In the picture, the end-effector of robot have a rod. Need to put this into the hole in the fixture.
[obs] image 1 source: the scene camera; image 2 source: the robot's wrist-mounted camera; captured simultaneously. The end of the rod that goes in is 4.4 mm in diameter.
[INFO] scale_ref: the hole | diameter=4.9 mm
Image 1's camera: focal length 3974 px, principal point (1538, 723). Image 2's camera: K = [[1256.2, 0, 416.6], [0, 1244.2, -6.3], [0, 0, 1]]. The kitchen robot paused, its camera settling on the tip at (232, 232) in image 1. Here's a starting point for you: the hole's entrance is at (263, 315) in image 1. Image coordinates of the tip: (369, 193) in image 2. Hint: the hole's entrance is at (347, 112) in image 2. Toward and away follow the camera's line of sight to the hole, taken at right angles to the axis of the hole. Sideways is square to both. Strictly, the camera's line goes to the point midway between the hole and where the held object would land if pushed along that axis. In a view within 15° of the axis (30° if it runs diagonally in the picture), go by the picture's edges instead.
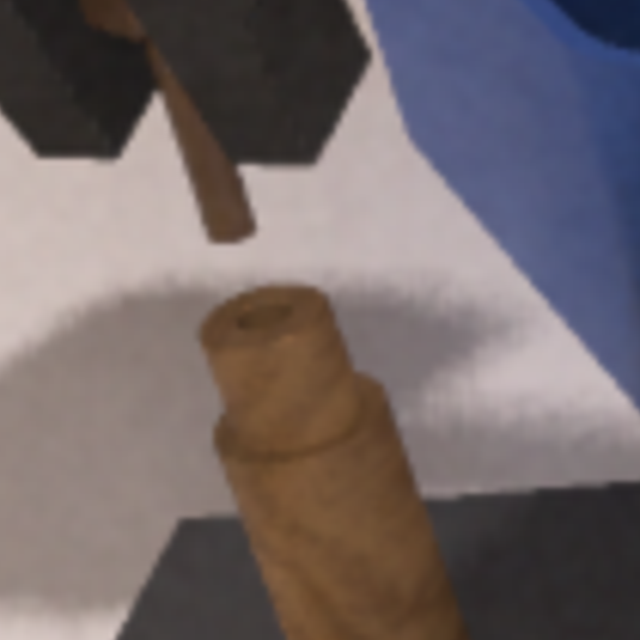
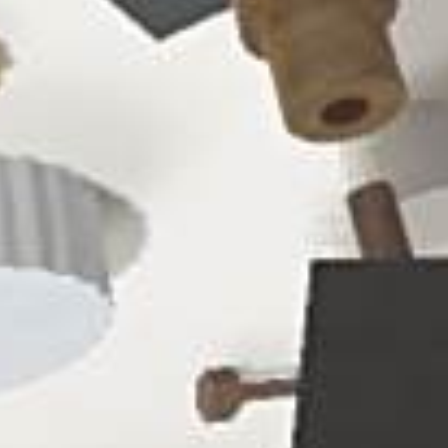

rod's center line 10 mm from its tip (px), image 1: (200, 132)
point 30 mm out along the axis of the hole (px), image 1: (155, 14)
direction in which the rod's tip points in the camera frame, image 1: [0.08, 0.79, 0.60]
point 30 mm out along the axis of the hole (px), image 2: (438, 425)
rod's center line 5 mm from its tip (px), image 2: (383, 244)
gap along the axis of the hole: 9 mm
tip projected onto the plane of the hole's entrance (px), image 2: (345, 112)
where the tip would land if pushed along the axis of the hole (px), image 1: (262, 315)
